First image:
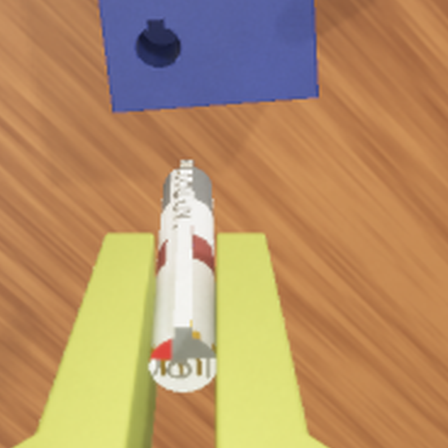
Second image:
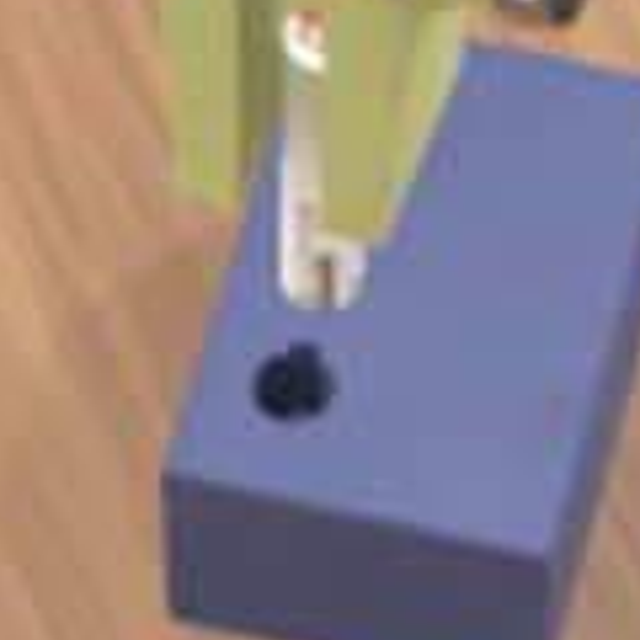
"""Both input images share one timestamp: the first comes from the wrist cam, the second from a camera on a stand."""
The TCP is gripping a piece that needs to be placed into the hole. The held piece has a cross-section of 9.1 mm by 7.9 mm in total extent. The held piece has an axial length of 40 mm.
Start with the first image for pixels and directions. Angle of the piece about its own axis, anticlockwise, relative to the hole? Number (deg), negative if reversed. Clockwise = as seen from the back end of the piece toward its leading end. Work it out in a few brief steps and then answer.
Across its leading end, its midline runs from [163, 188] to [211, 187]
Matched to the hole, that would run from [163, 190] to [211, 186]
So it's rolled about 5° clockwise
Answer: -5

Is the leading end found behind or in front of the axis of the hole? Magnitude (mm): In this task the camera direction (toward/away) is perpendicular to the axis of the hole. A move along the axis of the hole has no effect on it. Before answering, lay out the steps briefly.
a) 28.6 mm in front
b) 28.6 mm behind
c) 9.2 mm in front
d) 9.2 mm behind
The first image: leading end at [187, 188], hole at [158, 47]
The second image: leading end at [321, 277], hole at [293, 386]
Let g be the gap along the axis, d the offset away from the first image's camera, and s the offset to the right in the first image
s ≈ 8.0 mm
In the first image it looks 21.6 mm out along the axis: 0.36 g + 0.93 d - 0.06 s = 21.6
In the second image it looks 10.8 mm out along the axis: 0.55 g - 0.75 d - 0.38 s = 10.8
Solving: g = 37.7 mm, d = 9.2 mm
Answer: d

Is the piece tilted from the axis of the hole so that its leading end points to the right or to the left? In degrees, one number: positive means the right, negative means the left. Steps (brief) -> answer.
Leading end at [187, 188]
30 mm back along its center line: [184, 307]
If it were straight, that would be at [180, 308]
The difference has a component of 3.8 px to the right
At about 7.81 px/mm, that's 3.8 / 7.81 = 0.5 mm
Its back end leans asin(0.5 / 30) = 1° that way, so its leading end points to the left
Answer: -1

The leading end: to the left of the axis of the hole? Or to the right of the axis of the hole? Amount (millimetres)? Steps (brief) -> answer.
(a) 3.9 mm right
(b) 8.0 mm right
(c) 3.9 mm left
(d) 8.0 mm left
Leading end at [187, 188], hole at [158, 47]
Gap along the axis ≈ 37.9 mm
Pushed straight in, it lands at [193, 93]
Its miss has a component of 39.7 px to the right
Scale that way ≈ 4.94 px/mm
Offset = 39.7 / 4.94 = 8.0 mm
Answer: b
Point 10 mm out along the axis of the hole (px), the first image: [154, 66]
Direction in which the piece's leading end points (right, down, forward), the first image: [-0.02, -0.30, 0.95]
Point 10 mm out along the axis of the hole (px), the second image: [292, 334]
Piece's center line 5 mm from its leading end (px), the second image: [322, 249]
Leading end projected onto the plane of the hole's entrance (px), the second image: [322, 480]
